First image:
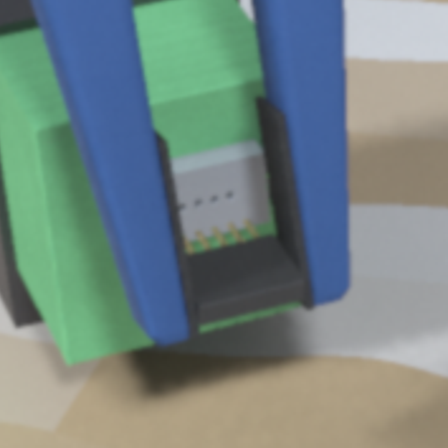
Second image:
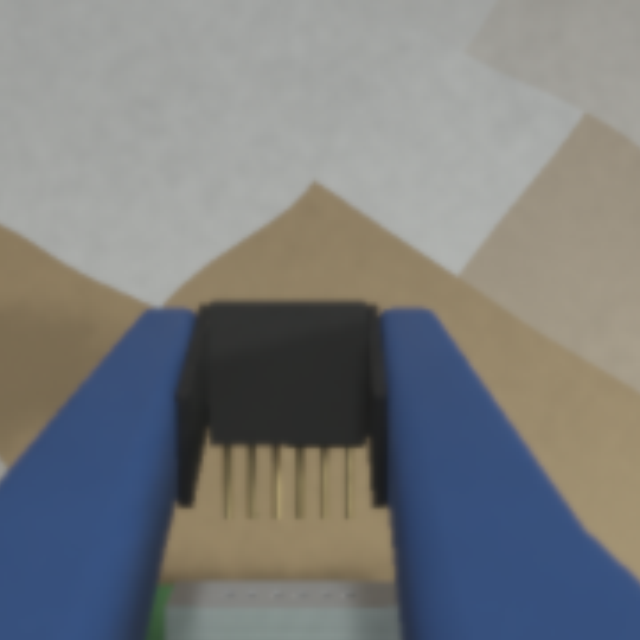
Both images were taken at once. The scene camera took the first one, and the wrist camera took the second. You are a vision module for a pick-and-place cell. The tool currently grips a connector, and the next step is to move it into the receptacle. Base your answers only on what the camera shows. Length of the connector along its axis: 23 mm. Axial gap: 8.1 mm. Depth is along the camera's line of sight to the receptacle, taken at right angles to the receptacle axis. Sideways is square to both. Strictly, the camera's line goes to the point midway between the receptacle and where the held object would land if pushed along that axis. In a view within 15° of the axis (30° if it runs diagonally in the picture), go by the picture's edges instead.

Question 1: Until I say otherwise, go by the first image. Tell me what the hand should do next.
It's lined up and straight, so push it straight in.
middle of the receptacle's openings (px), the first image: (190, 205)
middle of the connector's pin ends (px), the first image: (206, 230)
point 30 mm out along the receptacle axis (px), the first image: (251, 300)
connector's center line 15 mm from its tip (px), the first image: (236, 278)
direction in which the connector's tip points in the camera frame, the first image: [-0.36, -0.49, 0.79]
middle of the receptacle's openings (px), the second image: (288, 594)
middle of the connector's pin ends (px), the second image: (288, 518)
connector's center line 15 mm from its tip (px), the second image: (287, 376)
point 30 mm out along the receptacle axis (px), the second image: (287, 310)
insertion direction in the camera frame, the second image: [0.00, 1.00, 0.06]
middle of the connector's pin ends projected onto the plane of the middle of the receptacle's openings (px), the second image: (288, 594)
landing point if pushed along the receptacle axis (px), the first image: (190, 206)
